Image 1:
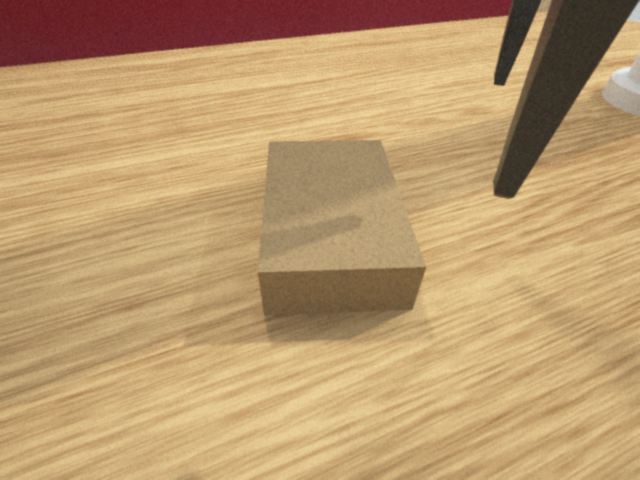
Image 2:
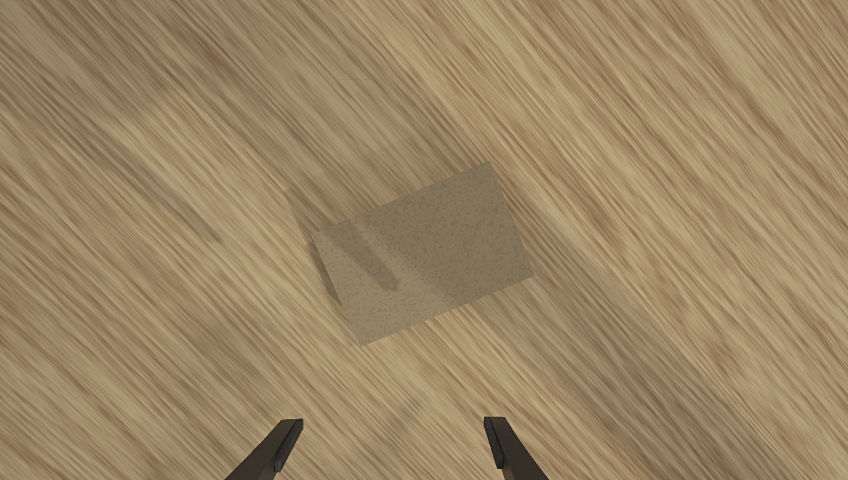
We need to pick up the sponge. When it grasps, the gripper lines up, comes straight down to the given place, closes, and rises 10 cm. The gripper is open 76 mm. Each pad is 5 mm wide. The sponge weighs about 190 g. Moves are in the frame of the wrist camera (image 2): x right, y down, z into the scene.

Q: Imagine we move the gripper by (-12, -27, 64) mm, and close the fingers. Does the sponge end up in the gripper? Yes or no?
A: No

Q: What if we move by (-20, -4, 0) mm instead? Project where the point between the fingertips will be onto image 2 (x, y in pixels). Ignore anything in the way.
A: (347, 412)

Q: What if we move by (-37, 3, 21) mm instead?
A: (320, 406)

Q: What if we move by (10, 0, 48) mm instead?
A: (419, 378)

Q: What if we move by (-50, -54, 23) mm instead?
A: (296, 286)
